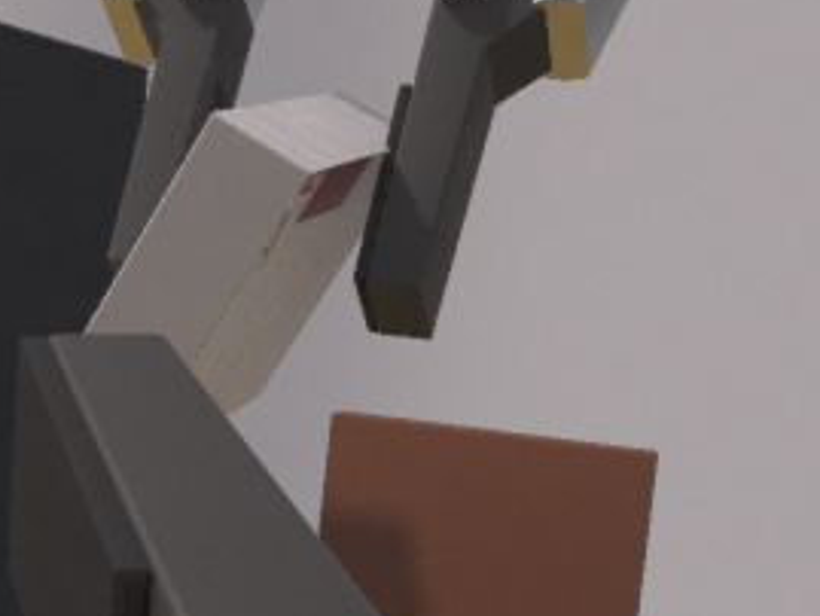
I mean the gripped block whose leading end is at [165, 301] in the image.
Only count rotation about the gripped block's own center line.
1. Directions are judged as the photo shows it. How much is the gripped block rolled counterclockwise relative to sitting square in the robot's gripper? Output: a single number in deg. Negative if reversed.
-28
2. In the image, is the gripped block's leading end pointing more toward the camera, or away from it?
toward
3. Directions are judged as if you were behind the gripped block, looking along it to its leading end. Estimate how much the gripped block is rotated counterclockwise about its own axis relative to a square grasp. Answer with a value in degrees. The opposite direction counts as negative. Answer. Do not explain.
28
